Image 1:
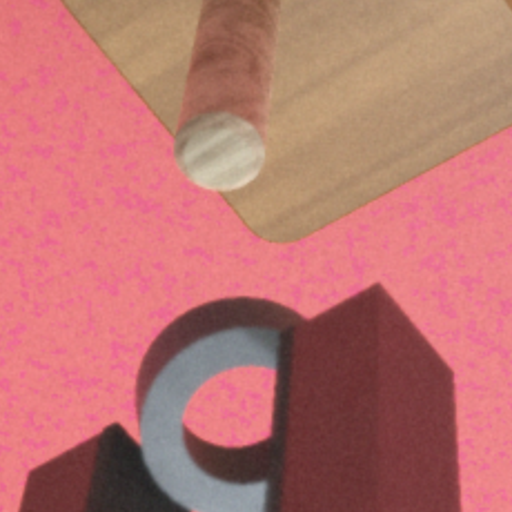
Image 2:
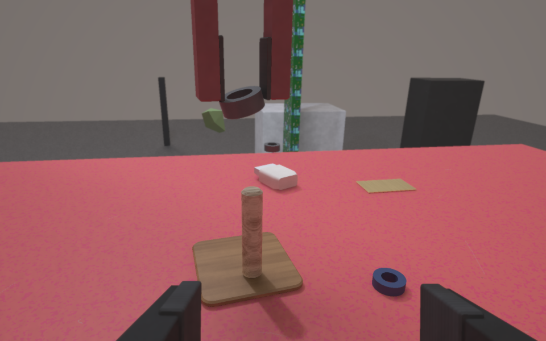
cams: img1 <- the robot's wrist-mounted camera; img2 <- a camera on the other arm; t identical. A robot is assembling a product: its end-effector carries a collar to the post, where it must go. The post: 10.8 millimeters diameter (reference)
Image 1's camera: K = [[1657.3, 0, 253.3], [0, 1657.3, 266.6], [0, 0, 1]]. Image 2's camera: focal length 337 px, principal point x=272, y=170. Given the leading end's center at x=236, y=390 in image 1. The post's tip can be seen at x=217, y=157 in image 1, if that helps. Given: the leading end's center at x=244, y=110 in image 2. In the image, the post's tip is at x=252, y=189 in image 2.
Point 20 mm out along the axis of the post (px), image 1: x=202, y=255
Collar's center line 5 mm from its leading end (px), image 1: x=243, y=412
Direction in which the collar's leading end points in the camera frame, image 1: [-0.13, -0.36, 0.92]
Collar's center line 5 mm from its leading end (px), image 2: x=241, y=100
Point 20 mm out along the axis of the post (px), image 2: x=252, y=150
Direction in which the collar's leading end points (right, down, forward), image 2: [0.24, 0.84, 0.48]
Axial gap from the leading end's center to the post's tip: 38.4 mm
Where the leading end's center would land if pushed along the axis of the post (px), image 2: x=245, y=185
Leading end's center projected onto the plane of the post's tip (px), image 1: x=260, y=182

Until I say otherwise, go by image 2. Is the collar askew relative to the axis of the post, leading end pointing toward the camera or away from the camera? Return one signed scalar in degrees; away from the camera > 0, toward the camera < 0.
9

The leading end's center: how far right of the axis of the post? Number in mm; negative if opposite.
-3.5

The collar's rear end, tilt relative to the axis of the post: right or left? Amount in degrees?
16 degrees left

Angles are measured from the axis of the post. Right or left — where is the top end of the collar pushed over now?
It is pushed over to the left.

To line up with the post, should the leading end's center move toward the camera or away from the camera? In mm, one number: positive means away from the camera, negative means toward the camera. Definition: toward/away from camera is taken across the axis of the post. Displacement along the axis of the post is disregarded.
-4.7
